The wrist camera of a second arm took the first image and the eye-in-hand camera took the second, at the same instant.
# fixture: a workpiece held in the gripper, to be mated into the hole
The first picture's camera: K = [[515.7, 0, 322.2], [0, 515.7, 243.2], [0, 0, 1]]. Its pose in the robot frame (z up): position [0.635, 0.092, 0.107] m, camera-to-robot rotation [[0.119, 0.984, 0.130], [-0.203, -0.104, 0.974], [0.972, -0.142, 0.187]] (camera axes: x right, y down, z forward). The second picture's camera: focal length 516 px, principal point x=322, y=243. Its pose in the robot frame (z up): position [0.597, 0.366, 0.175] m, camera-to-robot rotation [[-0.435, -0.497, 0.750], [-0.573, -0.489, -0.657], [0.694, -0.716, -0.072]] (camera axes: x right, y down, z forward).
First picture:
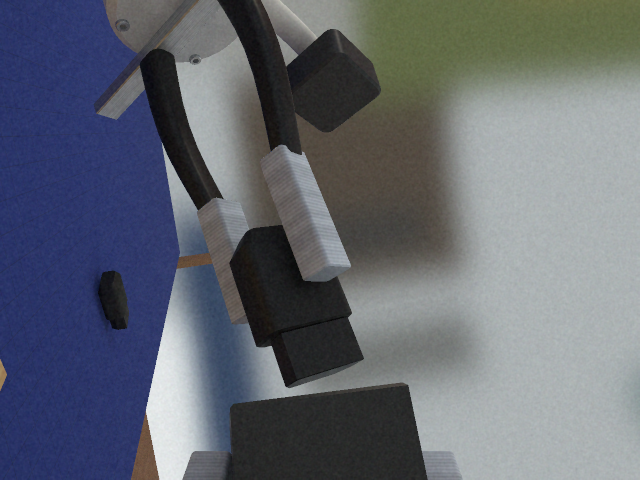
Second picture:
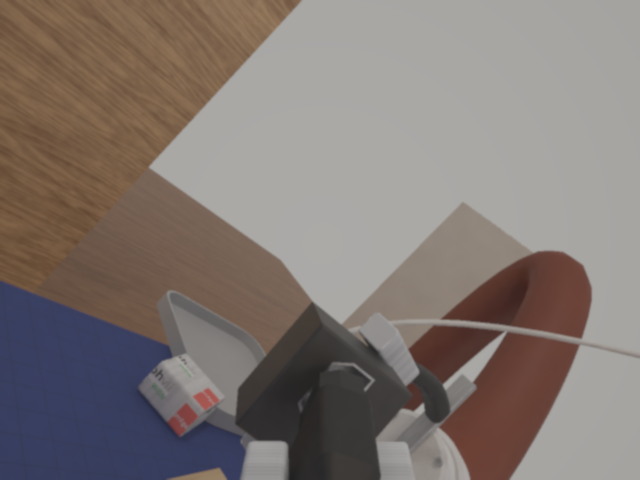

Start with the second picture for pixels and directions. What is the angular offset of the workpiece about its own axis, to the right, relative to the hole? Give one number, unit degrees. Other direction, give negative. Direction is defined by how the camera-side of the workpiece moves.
-19
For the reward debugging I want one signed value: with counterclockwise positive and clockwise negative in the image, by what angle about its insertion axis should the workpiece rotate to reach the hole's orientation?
-19°
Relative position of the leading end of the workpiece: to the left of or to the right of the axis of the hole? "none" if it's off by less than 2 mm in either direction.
none
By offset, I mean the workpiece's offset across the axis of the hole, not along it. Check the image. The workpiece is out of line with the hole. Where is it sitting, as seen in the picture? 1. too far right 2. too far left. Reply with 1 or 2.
2
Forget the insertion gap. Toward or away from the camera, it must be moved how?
Away from the camera
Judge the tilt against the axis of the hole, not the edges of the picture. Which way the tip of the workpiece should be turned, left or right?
It should be turned to the left.
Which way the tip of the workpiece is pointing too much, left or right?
It points too much to the right.
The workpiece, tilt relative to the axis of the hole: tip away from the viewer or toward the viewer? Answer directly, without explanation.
Toward
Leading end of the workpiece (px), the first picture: x=321, y=375
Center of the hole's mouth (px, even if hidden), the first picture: x=327, y=402
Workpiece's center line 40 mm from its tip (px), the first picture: x=277, y=254
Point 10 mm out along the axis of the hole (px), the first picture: x=322, y=366
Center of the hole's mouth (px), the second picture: x=332, y=396
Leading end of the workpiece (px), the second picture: x=328, y=400
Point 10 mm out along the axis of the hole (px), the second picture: x=337, y=409
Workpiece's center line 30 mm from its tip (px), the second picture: x=329, y=469
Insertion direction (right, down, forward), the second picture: [-0.13, -0.13, 0.98]
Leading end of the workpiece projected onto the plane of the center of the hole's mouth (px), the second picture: x=325, y=390
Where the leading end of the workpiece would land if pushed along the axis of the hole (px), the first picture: x=325, y=403
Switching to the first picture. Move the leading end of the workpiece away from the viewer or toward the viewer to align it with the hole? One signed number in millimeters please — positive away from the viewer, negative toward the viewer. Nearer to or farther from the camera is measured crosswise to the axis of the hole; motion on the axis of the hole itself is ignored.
-3
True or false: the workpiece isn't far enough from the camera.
False
